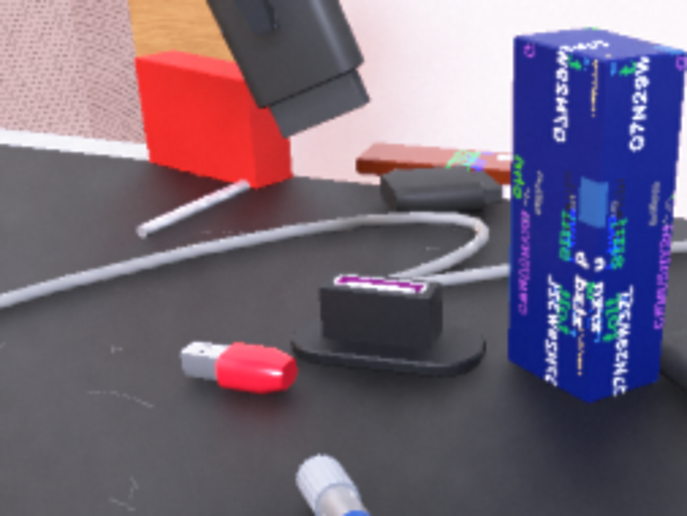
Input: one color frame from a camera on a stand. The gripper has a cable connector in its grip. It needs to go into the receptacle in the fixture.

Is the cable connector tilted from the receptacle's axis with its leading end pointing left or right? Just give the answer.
Right
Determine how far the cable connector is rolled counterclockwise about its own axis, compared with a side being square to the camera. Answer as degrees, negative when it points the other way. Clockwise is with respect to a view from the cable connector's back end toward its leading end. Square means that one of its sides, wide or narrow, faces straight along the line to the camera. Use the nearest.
-24
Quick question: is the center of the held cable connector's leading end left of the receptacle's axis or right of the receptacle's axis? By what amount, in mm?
Left, 12.0 mm
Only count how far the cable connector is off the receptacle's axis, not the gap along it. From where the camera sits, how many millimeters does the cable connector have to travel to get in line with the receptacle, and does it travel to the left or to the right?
12.0 mm, to the right
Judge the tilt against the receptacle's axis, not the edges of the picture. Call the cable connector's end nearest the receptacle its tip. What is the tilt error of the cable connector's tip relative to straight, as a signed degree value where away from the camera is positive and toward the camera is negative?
-6°
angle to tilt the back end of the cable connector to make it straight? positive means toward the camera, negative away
+6°
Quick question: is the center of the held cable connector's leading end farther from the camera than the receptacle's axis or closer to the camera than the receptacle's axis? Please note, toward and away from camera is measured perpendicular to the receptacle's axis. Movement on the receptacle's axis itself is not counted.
Closer
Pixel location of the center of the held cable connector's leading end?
(327, 120)
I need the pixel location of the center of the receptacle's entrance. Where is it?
(380, 283)
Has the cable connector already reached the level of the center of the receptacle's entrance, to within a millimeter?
No
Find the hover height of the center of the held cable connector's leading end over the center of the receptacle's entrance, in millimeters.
47.8 mm
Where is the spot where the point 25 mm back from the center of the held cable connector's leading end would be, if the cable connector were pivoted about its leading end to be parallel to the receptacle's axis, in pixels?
(320, 11)
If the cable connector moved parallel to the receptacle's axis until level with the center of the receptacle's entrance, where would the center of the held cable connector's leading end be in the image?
(338, 302)
